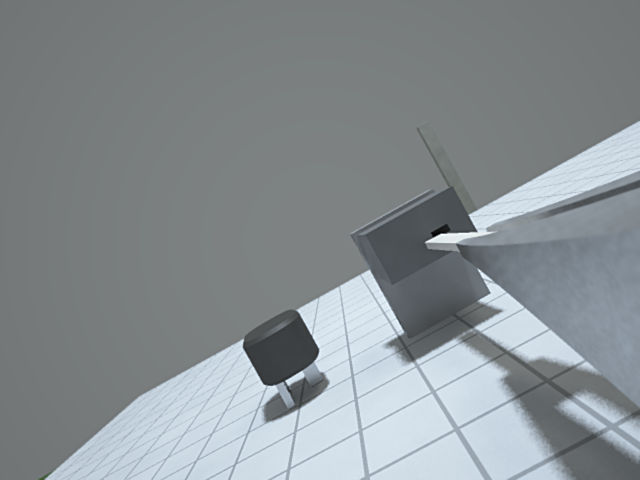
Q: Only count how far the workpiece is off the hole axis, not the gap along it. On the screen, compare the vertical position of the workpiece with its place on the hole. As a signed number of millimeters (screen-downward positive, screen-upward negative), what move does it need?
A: -4.3 mm
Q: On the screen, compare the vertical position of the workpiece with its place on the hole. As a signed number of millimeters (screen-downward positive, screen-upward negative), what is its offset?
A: +4.3 mm
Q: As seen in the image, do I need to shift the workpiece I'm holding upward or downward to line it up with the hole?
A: upward
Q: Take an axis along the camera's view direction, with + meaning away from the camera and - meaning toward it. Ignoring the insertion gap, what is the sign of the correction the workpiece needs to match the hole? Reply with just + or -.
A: +
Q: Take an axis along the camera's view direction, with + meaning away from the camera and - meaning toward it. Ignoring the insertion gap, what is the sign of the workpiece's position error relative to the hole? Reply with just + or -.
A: -
